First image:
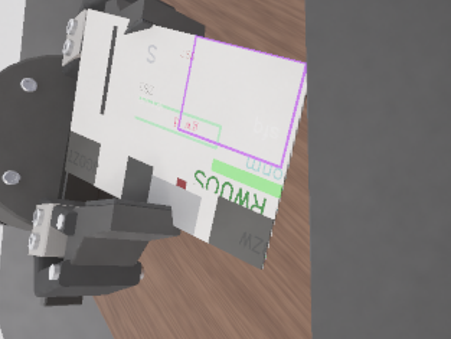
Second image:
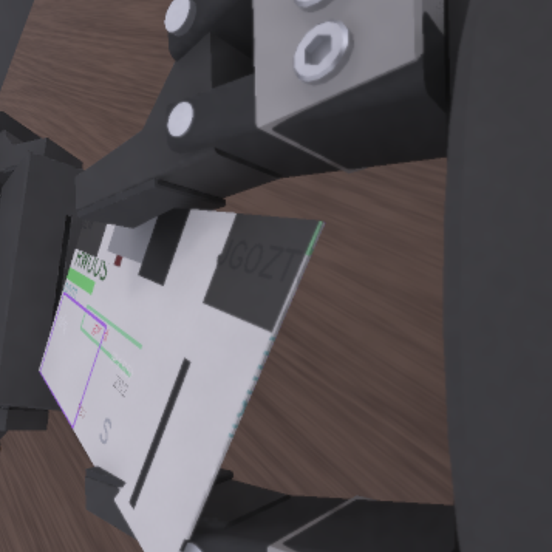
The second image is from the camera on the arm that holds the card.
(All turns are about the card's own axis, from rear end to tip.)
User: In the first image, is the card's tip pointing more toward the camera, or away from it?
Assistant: Toward
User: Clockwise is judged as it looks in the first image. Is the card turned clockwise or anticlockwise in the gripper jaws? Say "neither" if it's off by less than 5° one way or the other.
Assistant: Anticlockwise
